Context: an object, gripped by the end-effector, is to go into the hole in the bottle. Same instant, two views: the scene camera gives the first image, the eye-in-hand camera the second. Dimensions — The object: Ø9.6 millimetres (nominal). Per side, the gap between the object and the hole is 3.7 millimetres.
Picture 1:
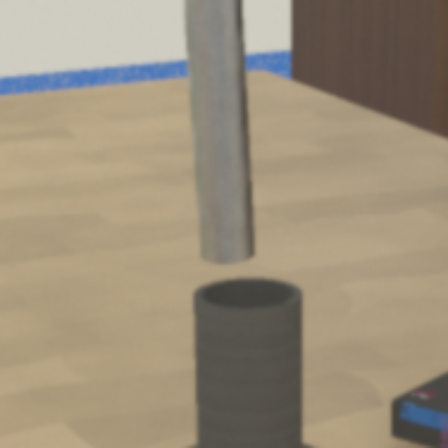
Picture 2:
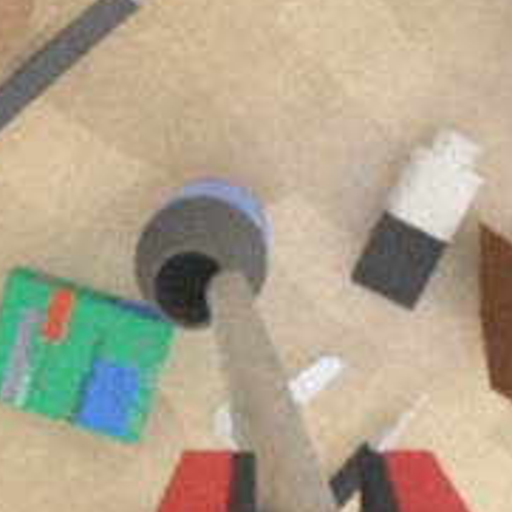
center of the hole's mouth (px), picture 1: (247, 293)
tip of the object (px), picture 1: (228, 254)
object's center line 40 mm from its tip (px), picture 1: (213, 17)
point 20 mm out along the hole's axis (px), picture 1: (246, 182)
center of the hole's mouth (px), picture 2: (190, 288)
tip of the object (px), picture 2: (228, 292)
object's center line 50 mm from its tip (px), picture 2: (244, 344)
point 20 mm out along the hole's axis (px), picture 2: (184, 305)
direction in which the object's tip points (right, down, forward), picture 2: [-0.09, -0.32, 0.94]
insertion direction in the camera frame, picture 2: [0.00, -0.33, 0.95]
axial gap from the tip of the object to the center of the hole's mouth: 9.7 mm
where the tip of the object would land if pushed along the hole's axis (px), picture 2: (230, 284)
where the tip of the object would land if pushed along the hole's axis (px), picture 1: (228, 308)
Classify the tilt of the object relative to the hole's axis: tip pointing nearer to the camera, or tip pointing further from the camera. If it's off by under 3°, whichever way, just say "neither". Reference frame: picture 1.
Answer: further
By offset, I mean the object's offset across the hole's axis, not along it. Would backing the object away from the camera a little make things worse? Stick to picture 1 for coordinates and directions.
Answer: No
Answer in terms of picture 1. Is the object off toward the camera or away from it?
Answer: toward
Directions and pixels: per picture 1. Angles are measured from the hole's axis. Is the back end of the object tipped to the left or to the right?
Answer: left
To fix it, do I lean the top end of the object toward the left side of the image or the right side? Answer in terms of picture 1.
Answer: Right side
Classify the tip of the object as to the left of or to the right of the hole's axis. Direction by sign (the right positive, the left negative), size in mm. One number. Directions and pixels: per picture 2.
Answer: 9.0
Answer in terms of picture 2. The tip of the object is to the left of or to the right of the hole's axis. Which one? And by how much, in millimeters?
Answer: right, 9.0 mm
